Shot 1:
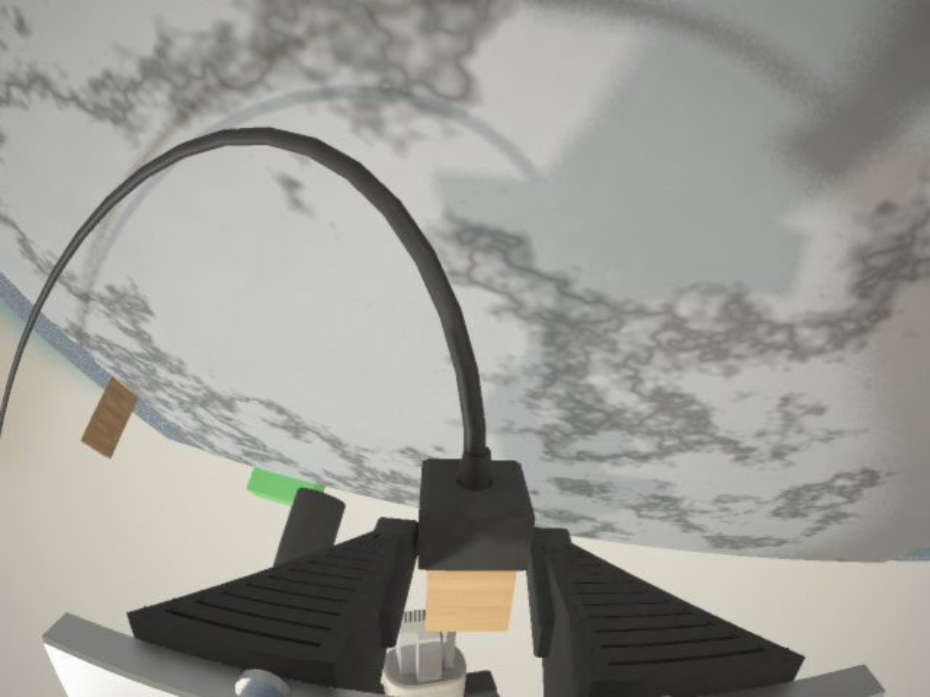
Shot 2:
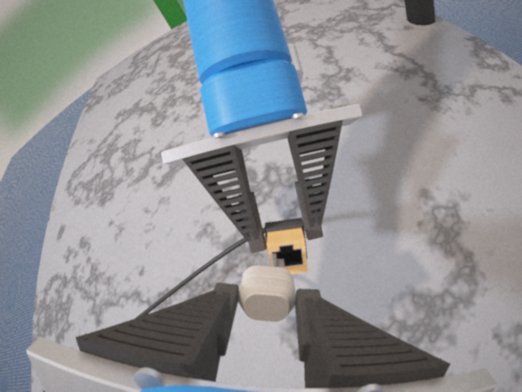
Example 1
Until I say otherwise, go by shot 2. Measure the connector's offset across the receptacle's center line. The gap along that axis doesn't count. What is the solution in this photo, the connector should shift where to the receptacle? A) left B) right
B
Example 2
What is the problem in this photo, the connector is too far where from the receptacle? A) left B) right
A
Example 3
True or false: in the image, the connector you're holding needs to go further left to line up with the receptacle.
False
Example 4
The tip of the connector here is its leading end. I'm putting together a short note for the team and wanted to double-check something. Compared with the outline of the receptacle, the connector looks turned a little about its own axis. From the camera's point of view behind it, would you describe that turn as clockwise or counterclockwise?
Clockwise
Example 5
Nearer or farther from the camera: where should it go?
nearer
